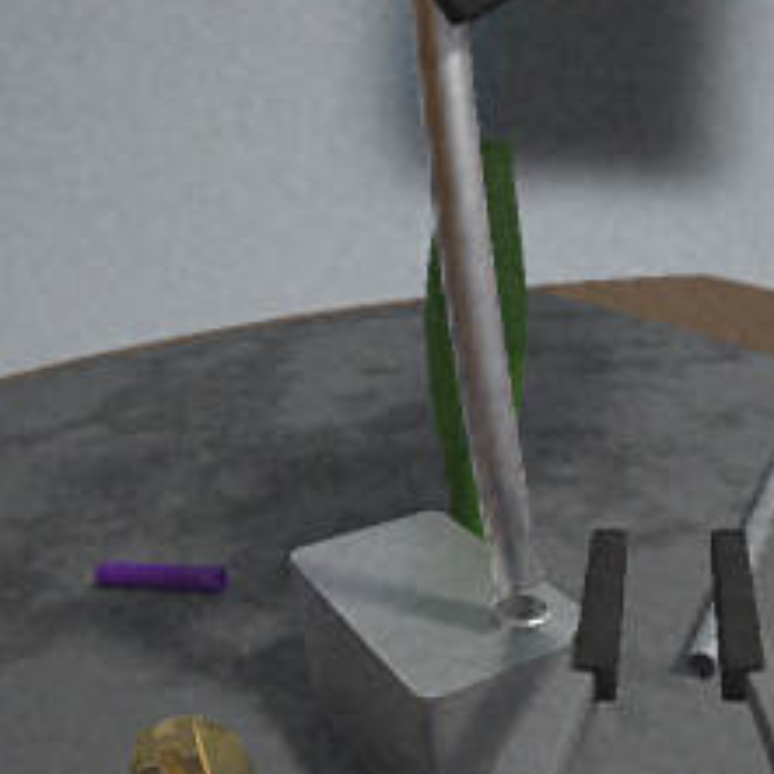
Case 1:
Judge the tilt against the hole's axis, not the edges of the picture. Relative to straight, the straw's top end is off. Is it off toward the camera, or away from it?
away
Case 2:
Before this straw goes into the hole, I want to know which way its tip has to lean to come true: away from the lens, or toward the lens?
Away from the lens
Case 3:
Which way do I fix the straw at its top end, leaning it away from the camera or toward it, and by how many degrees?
Toward the camera, 3°
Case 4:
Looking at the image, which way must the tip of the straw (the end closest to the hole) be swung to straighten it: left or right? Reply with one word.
left
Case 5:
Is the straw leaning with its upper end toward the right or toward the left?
Its upper end is leaning toward the left.
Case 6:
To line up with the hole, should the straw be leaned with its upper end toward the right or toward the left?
Its upper end should be leaned toward the right.
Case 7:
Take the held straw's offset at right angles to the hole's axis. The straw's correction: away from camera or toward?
Away from the camera.
